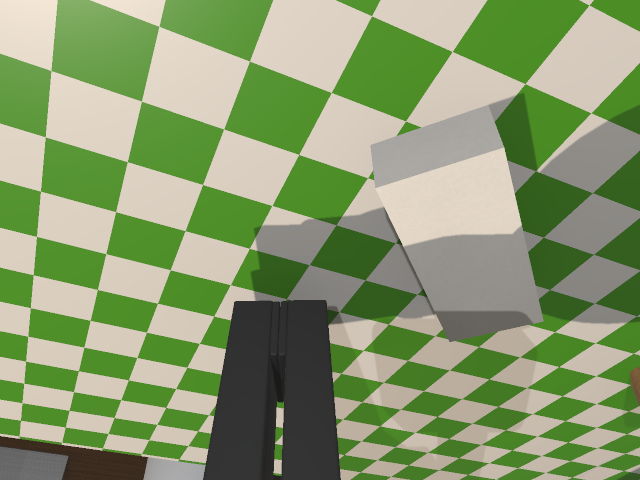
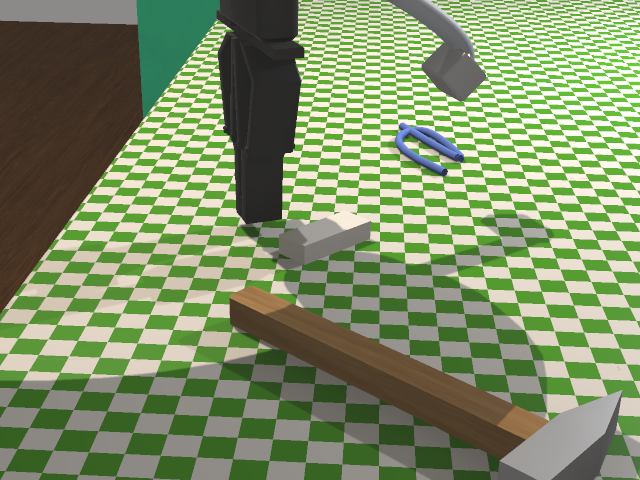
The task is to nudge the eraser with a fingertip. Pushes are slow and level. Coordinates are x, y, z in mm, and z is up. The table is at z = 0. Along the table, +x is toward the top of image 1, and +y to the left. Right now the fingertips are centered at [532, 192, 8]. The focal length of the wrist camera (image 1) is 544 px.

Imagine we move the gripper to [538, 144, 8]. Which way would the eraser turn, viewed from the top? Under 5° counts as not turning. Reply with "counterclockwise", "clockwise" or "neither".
counterclockwise

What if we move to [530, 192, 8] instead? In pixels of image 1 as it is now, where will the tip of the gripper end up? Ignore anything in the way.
[283, 330]

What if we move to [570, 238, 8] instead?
[44, 225]

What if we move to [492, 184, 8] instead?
[315, 398]
